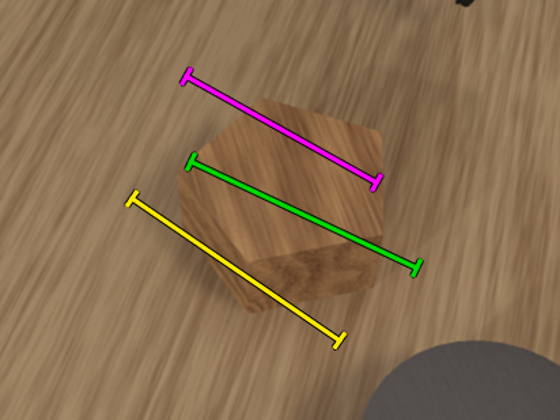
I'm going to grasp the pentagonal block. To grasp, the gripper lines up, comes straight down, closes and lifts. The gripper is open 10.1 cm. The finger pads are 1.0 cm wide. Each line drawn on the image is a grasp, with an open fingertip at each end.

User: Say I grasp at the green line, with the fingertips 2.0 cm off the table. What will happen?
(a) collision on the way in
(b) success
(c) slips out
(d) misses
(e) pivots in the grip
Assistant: b
